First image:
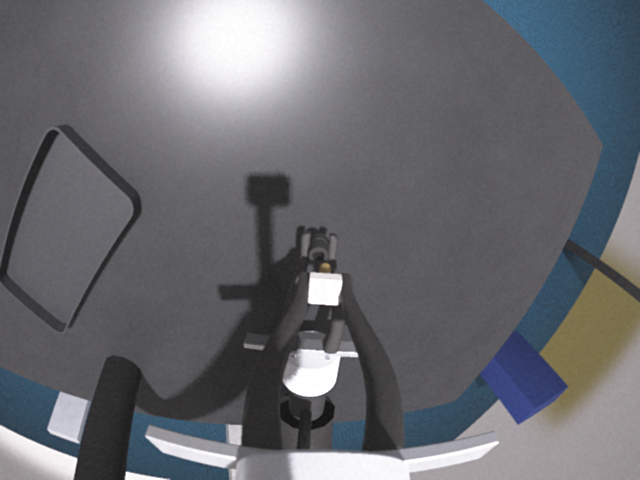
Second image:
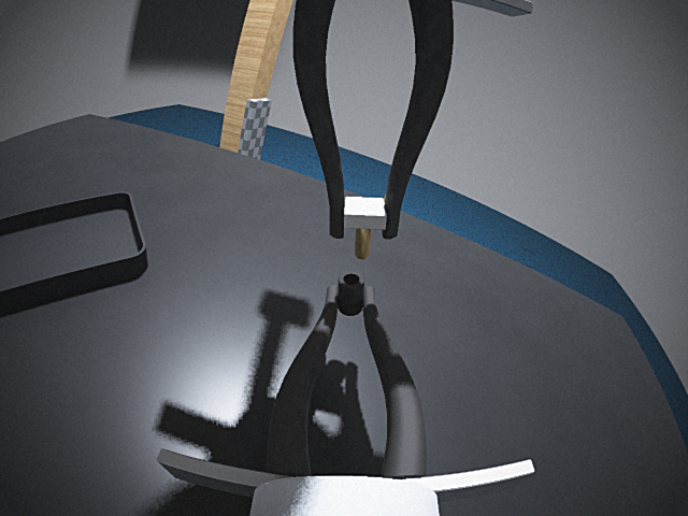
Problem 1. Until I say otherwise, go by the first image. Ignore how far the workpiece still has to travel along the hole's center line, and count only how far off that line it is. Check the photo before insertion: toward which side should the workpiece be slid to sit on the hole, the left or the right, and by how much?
The left, 5.0 mm
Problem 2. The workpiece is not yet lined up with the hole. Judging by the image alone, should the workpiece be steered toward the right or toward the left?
Toward the left
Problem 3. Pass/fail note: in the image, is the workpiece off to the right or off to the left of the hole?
Off to the right
